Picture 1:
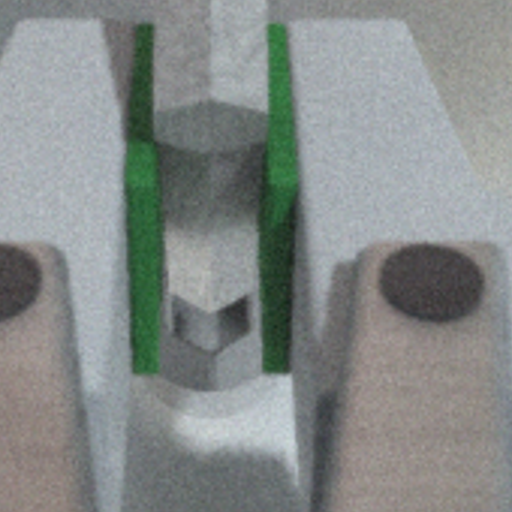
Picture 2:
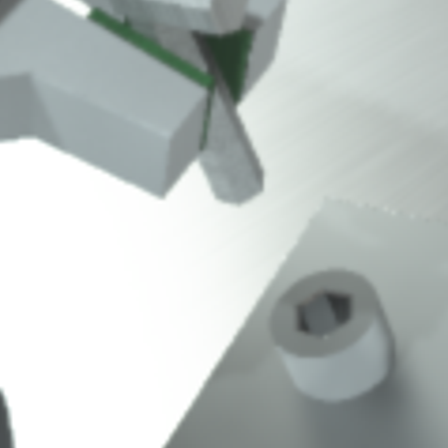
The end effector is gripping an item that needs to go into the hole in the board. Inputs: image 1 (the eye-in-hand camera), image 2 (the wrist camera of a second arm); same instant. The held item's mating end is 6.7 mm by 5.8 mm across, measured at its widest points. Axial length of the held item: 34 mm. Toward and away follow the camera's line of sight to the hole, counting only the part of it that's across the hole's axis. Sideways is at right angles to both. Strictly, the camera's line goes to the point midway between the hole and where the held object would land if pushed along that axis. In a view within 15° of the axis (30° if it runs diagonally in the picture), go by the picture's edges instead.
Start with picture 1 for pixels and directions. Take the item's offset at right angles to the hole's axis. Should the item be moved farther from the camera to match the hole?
Yes
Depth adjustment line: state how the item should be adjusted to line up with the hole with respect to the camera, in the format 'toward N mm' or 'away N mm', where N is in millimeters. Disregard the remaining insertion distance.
away 4.4 mm
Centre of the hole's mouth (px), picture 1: x=210, y=307
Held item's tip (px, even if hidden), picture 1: x=210, y=270
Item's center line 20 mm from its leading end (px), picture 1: x=210, y=154
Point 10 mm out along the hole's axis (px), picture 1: x=210, y=268
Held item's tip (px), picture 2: x=241, y=188
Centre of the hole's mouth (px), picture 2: x=323, y=312
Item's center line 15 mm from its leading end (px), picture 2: x=199, y=97
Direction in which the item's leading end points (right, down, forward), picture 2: [0.25, 0.66, 0.71]
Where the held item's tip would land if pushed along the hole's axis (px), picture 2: x=295, y=304
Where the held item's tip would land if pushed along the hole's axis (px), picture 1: x=210, y=358
